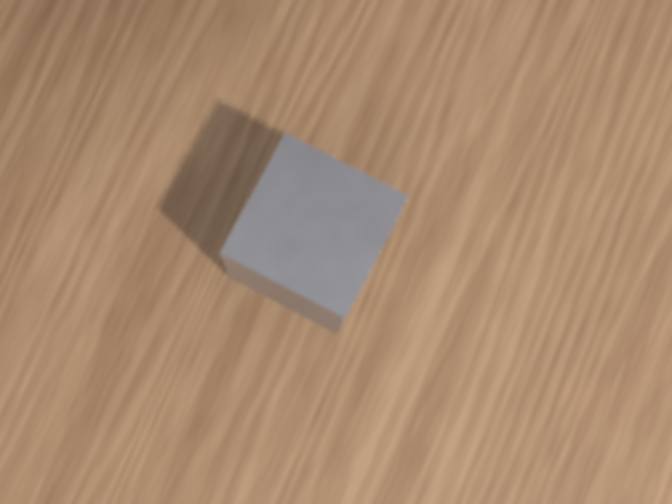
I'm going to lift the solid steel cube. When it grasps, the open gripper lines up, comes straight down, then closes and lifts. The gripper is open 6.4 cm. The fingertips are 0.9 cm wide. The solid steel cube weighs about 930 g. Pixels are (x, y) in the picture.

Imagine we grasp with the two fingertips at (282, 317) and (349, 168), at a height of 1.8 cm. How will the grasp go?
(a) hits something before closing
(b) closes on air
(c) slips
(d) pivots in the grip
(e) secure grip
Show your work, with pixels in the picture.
Way in: clear.
The fingers overlap it by 3.2 cm from their tips.
Width at the pads: 4.9 cm
Once gripped, the pads press on it head-on.
Weight: about 930 g
Center of mass: (312, 239), 0.1 cm horizontally from the middle of where it's gripped
The pads can hold that.
Answer: e
